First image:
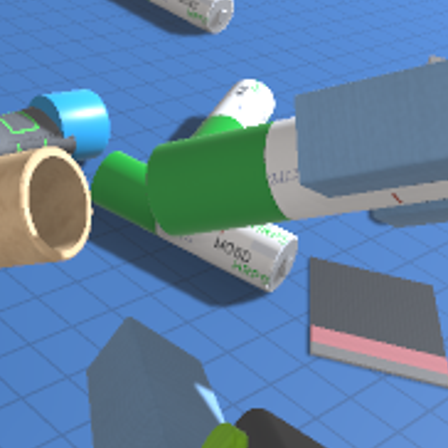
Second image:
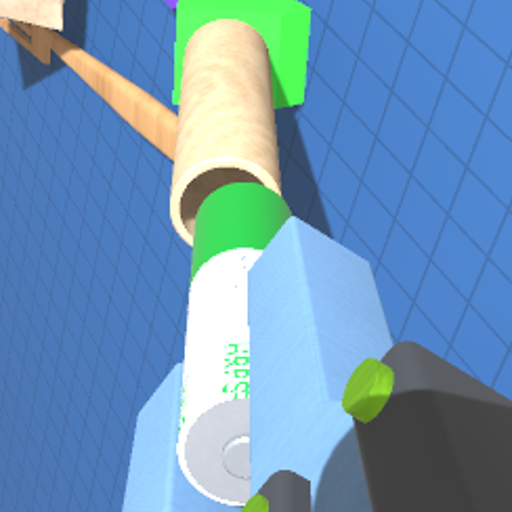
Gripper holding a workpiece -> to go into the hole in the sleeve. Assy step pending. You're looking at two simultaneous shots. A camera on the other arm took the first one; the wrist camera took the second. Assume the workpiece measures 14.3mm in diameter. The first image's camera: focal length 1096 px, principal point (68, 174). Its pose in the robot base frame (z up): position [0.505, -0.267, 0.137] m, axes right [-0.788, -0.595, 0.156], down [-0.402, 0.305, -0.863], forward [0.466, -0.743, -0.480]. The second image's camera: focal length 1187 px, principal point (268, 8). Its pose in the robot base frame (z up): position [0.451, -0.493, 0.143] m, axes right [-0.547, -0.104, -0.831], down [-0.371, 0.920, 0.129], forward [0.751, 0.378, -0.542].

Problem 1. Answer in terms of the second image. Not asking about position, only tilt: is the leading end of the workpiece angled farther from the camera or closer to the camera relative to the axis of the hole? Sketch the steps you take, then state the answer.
Leading end at (244, 226)
50 mm back along its center line: (246, 451)
If it were straight, that would be at (250, 466)
The difference has a component of 14.1 px closer to the camera
At about 7.86 px/mm, that's 14.1 / 7.86 = 1.8 mm
Its rear end leans asin(1.8 / 50) = 2° that way, so its leading end points farther from the camera
Answer: Farther
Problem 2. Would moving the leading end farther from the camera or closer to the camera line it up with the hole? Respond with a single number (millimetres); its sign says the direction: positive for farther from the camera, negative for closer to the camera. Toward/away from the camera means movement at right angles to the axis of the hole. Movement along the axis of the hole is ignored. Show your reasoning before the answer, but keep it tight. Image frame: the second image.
The second image: leading end at (244, 226), hole at (226, 208)
The first image: leading end at (169, 190), hole at (58, 203)
Let g be the gap along the axis, d the offset away from the second image's camera, and s the offset to the right in the second image
s ≈ 2.7 mm
In the second image it looks 2.4 mm out along the axis: 0.48 g + 0.88 d - 0.01 s = 2.4
In the first image it looks 16.9 mm out along the axis: 0.79 g - 0.58 d + 0.2 s = 16.9
Solving: g = 16.2 mm, d = -6.1 mm
Answer: 6.1
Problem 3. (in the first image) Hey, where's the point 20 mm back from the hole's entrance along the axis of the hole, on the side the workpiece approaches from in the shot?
(166, 187)
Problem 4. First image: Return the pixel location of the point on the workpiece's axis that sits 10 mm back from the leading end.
(227, 180)
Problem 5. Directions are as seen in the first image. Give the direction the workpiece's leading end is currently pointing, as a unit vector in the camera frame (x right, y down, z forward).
[-0.80, 0.15, 0.58]
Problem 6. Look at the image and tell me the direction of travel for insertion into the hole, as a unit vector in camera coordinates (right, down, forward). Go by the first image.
[-0.79, 0.13, 0.60]
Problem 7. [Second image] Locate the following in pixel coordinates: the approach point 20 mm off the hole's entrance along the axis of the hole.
(225, 277)
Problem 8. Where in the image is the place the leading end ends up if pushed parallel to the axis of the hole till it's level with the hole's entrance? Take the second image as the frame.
(242, 174)
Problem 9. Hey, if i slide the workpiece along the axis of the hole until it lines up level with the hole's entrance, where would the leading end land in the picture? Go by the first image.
(84, 202)
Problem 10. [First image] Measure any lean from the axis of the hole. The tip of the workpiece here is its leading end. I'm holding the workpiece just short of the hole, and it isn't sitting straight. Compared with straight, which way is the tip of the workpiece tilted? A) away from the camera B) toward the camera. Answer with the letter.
B
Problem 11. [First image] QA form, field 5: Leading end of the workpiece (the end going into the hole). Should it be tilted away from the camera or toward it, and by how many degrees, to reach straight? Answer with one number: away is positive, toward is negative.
2°
